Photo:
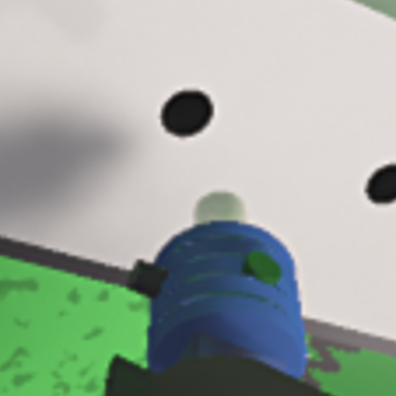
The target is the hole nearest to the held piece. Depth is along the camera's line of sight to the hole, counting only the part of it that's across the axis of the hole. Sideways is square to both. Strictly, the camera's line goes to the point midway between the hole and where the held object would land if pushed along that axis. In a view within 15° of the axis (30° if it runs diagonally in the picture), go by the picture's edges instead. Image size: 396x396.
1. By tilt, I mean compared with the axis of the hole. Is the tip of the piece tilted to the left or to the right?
The tip is tilted to the right.
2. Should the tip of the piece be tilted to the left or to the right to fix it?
The tip should be tilted to the left.
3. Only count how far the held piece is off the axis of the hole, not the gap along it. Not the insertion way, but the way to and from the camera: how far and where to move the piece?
2 mm closer to the camera
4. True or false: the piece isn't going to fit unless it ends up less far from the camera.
True
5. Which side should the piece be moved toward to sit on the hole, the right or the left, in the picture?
right
